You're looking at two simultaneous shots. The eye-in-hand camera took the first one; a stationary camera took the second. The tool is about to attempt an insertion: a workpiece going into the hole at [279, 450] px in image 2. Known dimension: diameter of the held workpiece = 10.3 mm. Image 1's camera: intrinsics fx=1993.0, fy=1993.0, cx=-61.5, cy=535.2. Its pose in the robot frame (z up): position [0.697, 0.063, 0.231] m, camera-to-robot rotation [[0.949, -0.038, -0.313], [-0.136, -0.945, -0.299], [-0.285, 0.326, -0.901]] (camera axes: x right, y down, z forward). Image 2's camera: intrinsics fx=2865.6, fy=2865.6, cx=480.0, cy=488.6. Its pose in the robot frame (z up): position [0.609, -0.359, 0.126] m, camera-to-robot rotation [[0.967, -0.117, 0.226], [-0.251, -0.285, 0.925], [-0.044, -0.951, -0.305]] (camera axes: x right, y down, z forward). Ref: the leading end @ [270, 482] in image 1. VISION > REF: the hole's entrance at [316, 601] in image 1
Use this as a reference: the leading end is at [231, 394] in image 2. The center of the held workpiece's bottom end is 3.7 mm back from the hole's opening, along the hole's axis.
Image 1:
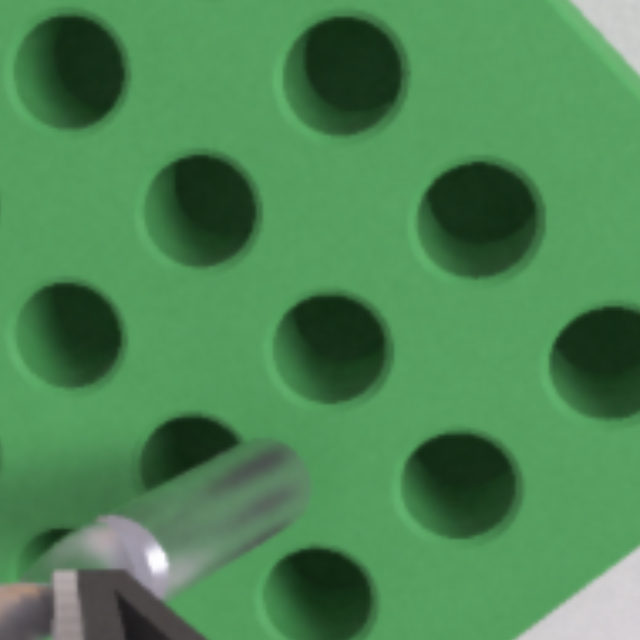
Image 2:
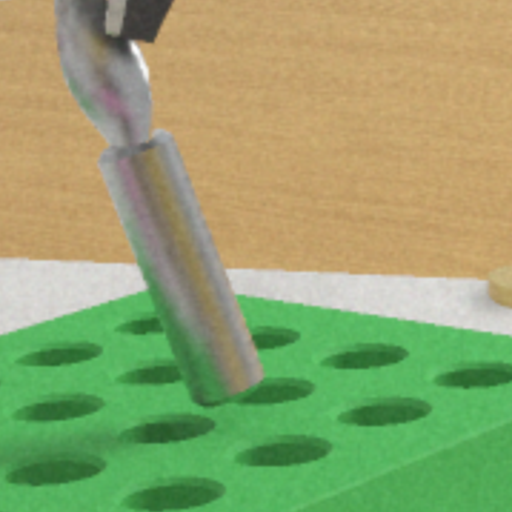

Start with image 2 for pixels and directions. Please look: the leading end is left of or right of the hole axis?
left
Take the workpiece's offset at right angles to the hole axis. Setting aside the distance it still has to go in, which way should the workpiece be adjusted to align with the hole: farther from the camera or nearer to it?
Nearer
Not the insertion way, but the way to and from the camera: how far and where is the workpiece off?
15 mm too far from the camera
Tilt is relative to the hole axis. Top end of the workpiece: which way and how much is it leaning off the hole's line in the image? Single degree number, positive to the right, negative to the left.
-17°
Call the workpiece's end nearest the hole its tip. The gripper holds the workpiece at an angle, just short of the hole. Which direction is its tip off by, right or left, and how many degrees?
Right, 17 degrees
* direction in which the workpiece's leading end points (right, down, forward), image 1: [0.55, -0.26, 0.80]
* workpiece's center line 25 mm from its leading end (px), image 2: [162, 217]
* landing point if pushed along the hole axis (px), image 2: [233, 421]
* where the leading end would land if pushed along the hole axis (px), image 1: [274, 471]
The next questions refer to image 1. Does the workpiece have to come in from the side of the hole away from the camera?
No
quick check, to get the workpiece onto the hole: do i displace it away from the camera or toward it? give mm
away from the camera, 13 mm
